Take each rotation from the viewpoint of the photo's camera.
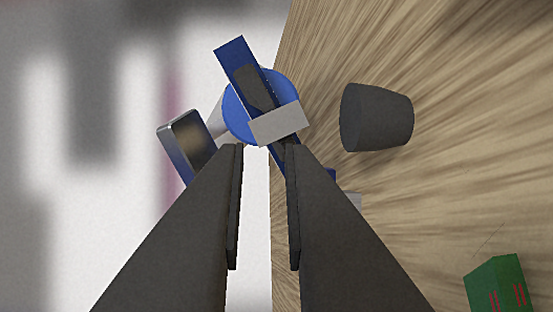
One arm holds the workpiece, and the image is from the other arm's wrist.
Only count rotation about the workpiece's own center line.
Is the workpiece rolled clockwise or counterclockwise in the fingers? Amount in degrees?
5 degrees clockwise
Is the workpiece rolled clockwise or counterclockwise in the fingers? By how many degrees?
5 degrees clockwise
